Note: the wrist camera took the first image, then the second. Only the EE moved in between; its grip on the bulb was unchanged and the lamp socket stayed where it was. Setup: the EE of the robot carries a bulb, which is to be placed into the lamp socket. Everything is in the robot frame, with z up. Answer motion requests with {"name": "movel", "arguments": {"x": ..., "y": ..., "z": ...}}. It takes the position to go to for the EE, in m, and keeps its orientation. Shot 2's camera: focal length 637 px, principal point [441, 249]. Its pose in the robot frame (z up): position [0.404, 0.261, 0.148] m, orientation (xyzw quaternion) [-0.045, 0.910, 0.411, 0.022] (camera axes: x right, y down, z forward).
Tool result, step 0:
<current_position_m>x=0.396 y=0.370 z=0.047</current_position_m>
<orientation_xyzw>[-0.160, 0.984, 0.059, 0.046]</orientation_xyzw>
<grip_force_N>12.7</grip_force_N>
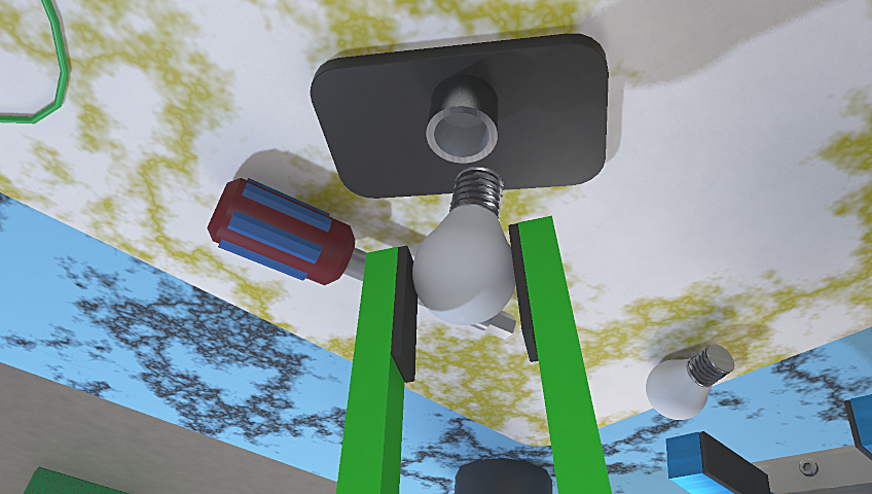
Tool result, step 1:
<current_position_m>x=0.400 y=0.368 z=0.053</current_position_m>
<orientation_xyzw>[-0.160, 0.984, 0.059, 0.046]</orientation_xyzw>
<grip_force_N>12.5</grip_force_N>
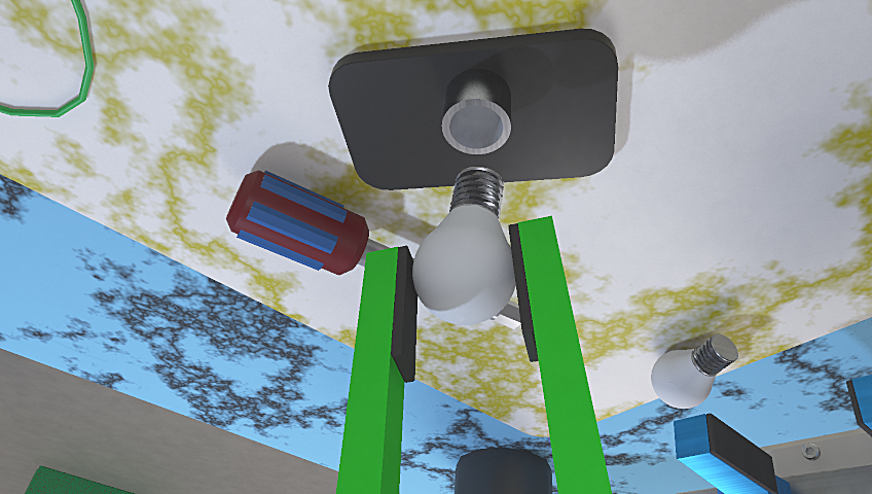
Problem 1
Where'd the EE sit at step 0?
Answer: x=0.396 y=0.370 z=0.047

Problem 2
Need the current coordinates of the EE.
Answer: x=0.400 y=0.368 z=0.053

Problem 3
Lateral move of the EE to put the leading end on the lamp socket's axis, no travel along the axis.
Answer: {"name": "movel", "arguments": {"x": 0.402, "y": 0.364, "z": 0.053}}

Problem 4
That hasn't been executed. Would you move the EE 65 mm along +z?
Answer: {"name": "movel", "arguments": {"x": 0.400, "y": 0.368, "z": 0.118}}
